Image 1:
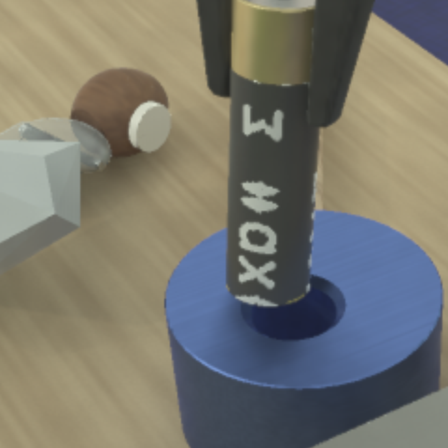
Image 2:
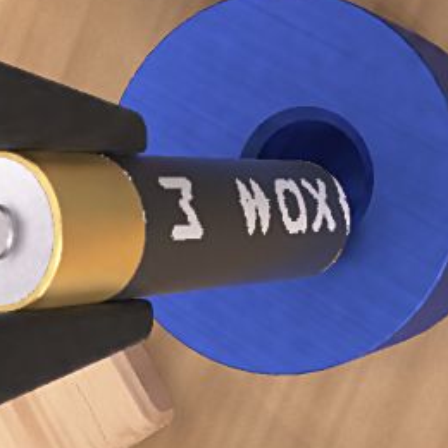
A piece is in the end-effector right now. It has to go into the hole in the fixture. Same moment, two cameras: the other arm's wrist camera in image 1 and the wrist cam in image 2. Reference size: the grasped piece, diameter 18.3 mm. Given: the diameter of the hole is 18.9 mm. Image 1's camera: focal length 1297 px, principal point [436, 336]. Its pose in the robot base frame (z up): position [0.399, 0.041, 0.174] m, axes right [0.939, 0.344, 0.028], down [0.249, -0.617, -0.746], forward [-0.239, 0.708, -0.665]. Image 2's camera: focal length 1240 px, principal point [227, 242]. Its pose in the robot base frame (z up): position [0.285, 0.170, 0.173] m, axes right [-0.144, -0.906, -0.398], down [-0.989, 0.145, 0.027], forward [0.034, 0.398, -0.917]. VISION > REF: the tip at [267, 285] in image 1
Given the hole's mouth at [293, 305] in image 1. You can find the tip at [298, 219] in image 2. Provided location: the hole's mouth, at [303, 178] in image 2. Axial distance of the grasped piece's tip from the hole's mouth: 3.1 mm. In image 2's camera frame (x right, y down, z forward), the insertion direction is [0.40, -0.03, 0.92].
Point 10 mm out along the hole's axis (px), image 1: [291, 270]
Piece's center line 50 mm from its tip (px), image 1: [277, 68]
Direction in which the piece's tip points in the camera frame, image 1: [-0.11, 0.84, 0.53]
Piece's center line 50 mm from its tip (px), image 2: [86, 228]
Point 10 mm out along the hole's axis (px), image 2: [280, 177]
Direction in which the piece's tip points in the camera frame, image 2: [0.56, -0.04, 0.83]
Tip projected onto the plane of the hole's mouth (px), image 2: [305, 219]
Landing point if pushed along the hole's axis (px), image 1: [268, 296]
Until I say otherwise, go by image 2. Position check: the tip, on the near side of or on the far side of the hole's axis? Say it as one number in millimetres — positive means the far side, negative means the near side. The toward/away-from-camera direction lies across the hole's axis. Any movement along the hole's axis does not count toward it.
0
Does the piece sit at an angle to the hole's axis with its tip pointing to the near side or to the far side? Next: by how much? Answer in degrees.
Near side, 11°
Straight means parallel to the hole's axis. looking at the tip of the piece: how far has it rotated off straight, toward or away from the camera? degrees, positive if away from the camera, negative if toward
-11°
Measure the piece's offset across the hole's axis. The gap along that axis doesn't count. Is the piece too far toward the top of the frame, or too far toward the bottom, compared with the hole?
Too far toward the bottom
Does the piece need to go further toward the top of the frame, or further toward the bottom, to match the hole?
Further toward the top
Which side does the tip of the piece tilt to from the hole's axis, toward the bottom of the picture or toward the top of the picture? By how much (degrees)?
Up, 1°
